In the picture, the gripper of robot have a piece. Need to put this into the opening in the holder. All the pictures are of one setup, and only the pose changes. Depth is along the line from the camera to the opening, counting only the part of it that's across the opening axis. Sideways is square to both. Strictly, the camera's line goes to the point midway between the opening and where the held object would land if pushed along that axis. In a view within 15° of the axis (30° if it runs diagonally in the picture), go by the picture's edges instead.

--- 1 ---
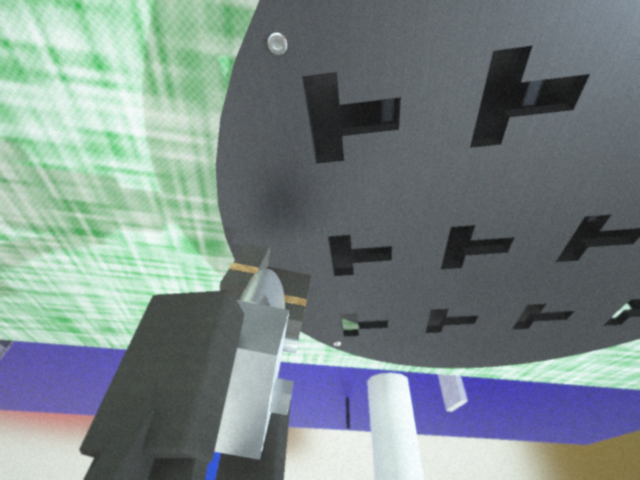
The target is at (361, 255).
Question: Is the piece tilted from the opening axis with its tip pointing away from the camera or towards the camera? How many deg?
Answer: 21° away
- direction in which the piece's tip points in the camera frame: [0.06, -0.45, 0.89]

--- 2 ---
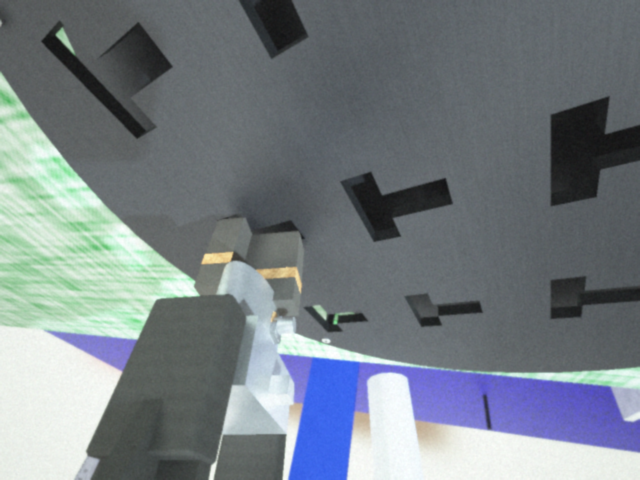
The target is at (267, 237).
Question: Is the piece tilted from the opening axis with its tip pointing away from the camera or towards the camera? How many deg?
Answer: 7° away
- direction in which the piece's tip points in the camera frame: [0.02, -0.73, 0.68]

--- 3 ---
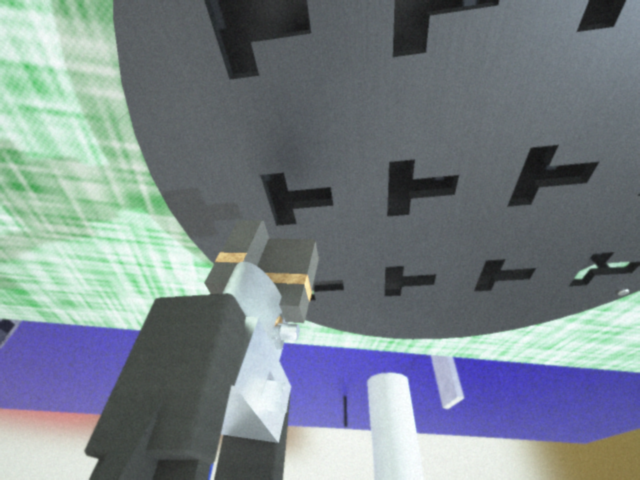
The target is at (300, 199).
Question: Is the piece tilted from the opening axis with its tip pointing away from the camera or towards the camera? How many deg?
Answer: 1° away
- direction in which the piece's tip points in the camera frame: [0.15, -0.70, 0.70]

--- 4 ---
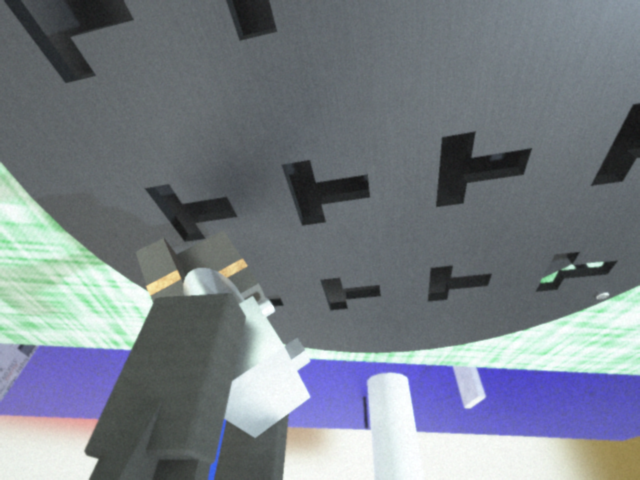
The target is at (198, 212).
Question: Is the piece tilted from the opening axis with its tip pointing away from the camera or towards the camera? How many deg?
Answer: 21° away
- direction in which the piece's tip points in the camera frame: [-0.55, -0.60, 0.58]

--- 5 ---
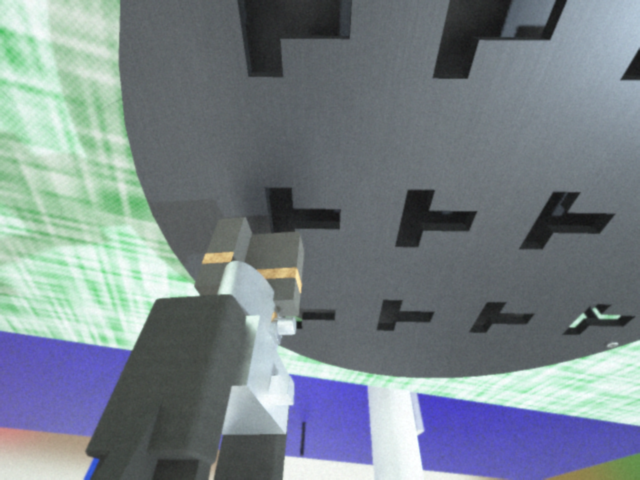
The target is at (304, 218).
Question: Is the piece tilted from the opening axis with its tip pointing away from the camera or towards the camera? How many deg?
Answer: 4° towards
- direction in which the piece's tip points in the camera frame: [0.02, -0.73, 0.68]

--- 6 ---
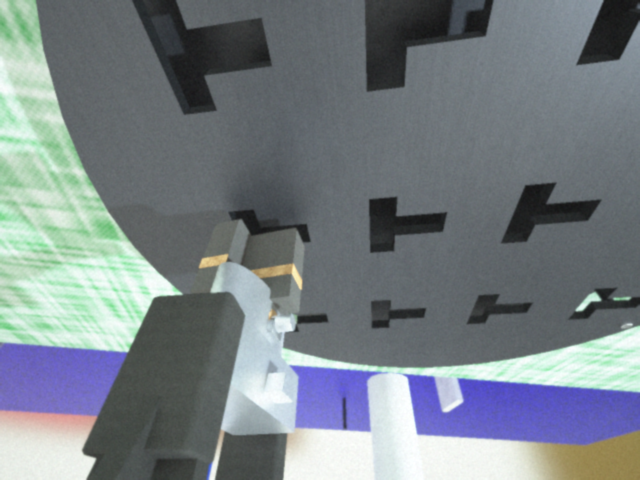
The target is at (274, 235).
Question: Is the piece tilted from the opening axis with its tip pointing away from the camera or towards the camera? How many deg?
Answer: 0°
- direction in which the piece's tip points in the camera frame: [0.02, -0.73, 0.68]

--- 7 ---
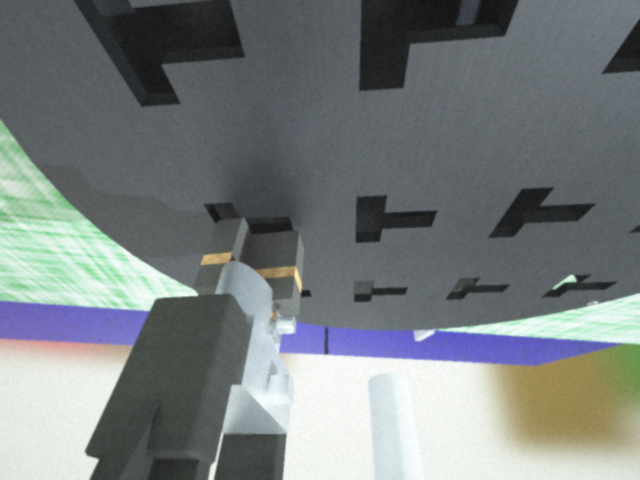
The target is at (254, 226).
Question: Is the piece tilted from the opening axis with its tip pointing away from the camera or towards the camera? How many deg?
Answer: 11° away
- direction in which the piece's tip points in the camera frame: [0.02, -0.73, 0.68]

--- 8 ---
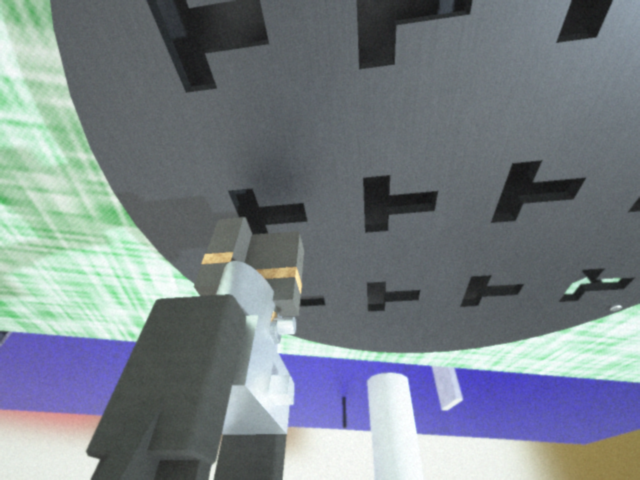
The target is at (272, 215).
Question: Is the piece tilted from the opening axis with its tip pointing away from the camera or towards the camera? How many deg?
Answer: 0°
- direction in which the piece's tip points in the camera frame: [0.02, -0.73, 0.68]
